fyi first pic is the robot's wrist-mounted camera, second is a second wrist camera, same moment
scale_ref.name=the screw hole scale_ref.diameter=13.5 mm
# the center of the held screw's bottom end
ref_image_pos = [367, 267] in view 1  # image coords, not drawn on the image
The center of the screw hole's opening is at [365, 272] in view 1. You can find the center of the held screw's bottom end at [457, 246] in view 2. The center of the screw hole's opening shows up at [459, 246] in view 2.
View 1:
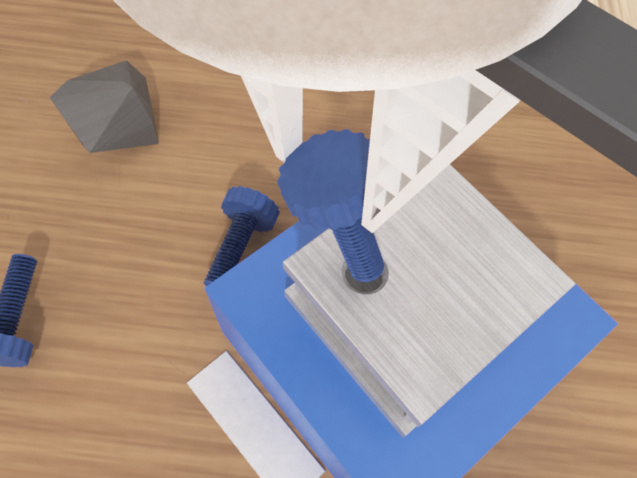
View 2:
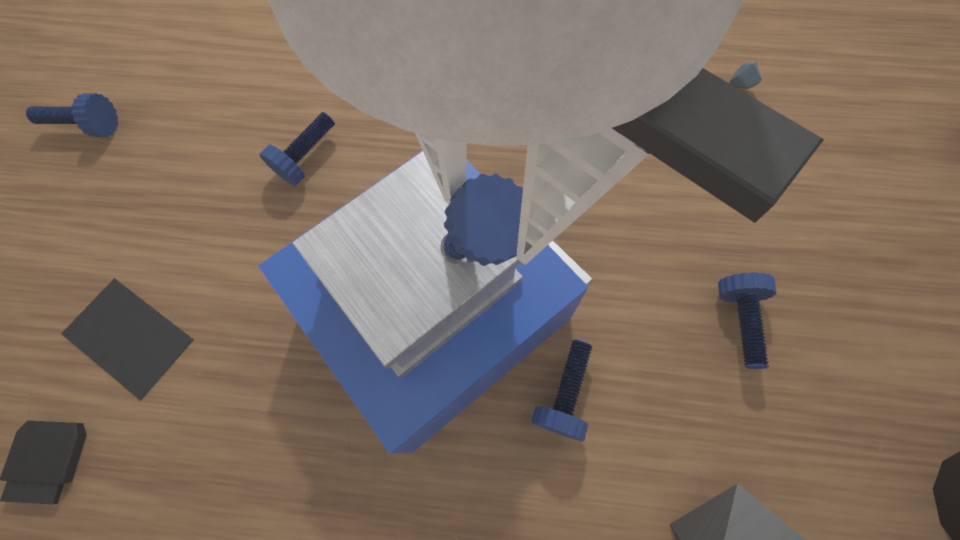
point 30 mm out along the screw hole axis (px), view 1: [376, 233]
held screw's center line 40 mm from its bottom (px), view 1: [336, 190]
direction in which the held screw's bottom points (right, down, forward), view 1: [0.28, 0.58, 0.76]
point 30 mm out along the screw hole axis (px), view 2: [452, 213]
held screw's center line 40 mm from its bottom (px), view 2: [485, 223]
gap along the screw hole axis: 2.2 mm
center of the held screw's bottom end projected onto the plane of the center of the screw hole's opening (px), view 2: [457, 248]
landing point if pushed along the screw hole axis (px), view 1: [366, 270]
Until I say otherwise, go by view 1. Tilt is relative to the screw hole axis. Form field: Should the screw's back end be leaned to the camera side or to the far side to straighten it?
The back end should be leaned 6.2° to the camera side.
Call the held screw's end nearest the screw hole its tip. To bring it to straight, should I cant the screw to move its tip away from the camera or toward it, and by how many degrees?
Tip away from the camera, 6.2°
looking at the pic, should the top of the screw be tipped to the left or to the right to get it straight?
right
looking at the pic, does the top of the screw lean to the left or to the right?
left
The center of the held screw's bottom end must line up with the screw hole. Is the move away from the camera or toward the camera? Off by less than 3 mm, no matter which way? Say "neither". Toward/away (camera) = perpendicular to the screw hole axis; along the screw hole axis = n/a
neither
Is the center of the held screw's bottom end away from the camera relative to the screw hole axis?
yes
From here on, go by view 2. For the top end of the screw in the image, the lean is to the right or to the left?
right
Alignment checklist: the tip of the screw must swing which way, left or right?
right
